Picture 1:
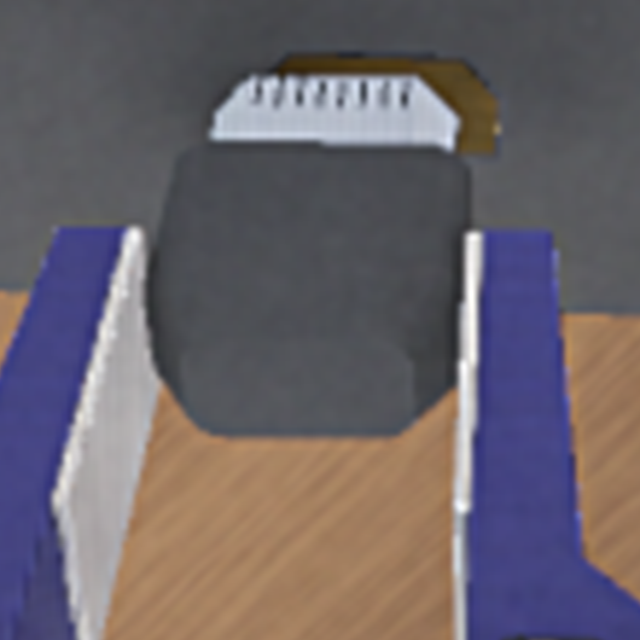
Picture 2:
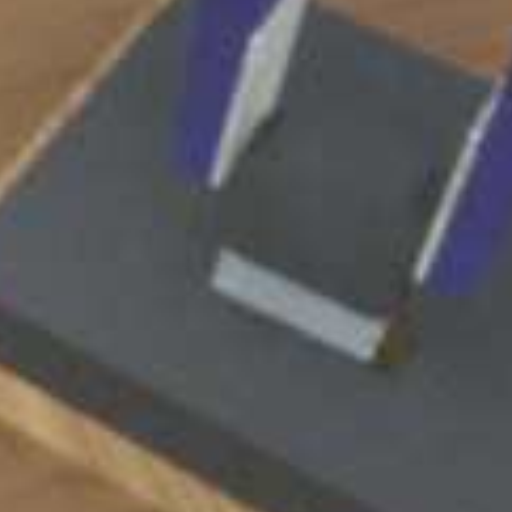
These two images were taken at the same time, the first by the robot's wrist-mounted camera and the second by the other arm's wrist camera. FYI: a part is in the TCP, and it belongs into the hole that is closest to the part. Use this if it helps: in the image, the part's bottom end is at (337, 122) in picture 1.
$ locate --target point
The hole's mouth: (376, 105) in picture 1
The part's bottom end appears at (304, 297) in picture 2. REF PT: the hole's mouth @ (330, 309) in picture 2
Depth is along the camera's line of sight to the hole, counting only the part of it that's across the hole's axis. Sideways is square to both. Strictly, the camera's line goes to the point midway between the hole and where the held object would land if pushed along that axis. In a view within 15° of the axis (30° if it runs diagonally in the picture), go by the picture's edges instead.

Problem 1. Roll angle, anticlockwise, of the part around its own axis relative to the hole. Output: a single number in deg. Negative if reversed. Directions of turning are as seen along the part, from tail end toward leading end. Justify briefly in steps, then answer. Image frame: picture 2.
Across its leading end, its midline runs from (228, 260) to (381, 334)
Matched to the hole, that would run from (230, 258) to (380, 336)
So it's rolled about 2° anticlockwise
=> +2

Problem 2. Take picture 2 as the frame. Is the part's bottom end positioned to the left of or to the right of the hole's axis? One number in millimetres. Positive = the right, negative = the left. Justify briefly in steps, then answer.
Leading end at (304, 297), hole at (330, 309)
Gap along the axis ≈ 1.2 mm
Pushed straight in, it lands at (302, 302)
Its miss has a component of 28.8 px to the left
Scale that way ≈ 7.56 px/mm
Offset = 28.8 / 7.56 = 3.8 mm
=> -3.8
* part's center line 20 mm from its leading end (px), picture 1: (313, 287)
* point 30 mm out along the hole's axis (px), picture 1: (346, 358)
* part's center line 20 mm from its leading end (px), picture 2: (336, 202)
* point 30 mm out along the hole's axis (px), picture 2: (383, 161)
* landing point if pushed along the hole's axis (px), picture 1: (338, 113)

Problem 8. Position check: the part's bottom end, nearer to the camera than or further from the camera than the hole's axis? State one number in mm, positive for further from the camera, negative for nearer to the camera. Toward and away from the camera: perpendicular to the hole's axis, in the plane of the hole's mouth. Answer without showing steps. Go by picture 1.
+1.6

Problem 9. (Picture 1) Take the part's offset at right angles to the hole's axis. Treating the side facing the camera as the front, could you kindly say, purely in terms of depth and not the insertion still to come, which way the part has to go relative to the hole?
Toward the front
